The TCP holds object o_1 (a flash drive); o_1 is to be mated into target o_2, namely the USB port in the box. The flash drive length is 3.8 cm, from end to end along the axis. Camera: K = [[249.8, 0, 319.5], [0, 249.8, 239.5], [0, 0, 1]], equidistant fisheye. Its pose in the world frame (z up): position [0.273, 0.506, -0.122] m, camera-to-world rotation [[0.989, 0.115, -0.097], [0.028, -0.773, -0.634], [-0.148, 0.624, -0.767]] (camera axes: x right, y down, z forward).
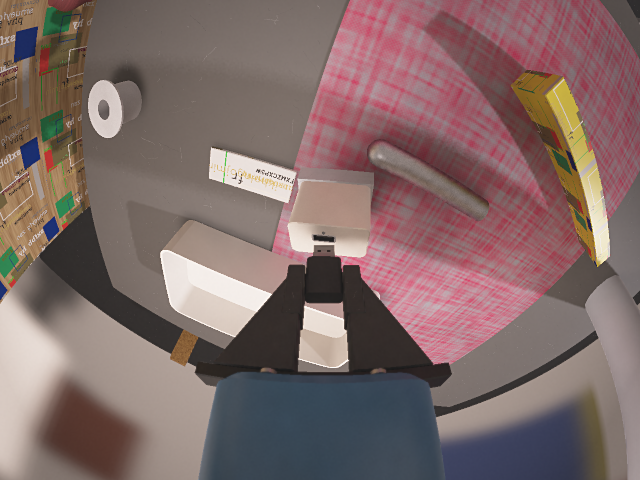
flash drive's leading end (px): (324, 247)
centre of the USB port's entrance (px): (323, 238)
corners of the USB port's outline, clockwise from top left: (313, 234), (334, 236), (334, 242), (313, 240)
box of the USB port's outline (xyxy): [313, 234, 334, 242]
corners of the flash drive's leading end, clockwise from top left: (313, 244), (334, 244), (334, 250), (313, 250)
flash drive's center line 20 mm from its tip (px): (323, 271)
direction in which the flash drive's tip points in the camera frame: [0.01, -0.60, 0.80]
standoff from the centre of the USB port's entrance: 7.2 mm
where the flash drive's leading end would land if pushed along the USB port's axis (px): (325, 238)
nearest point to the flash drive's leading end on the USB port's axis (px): (322, 248)
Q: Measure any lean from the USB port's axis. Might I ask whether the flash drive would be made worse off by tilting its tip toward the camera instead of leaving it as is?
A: No
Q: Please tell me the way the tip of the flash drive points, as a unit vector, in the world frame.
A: [-0.13, -0.04, -0.99]
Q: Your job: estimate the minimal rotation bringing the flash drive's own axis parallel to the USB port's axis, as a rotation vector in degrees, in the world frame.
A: [15, -7, -2]
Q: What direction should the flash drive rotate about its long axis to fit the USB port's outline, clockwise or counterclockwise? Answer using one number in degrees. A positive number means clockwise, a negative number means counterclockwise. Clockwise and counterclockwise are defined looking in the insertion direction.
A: 0
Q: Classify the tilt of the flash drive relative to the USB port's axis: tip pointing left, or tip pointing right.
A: left
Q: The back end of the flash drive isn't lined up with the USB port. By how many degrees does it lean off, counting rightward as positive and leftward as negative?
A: +6°
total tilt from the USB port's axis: 17°
